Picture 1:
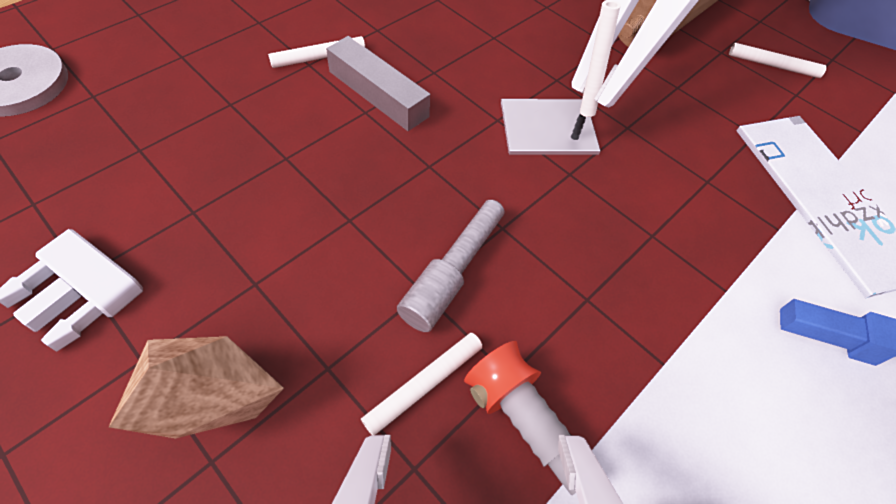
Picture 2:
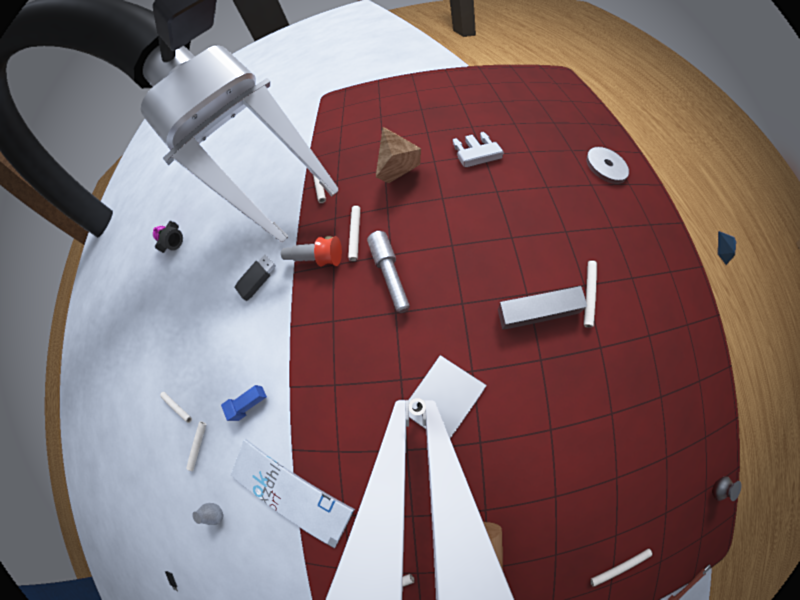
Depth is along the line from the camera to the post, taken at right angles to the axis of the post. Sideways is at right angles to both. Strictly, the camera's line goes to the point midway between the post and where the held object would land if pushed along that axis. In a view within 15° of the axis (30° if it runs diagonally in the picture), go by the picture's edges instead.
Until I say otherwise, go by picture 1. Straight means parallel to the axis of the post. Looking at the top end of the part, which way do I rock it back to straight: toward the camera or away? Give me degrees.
Toward the camera, 5°
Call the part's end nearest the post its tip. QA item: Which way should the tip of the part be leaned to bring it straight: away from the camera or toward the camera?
The tip should be leaned 5° away from the camera.
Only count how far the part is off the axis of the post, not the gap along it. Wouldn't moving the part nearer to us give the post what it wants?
No
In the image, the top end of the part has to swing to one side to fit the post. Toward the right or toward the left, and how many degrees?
Toward the right, 7°
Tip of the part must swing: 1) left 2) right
1
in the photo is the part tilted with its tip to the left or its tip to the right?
right
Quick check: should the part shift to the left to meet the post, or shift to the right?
It should shift to the left.
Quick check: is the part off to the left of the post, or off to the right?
It's off to the right.
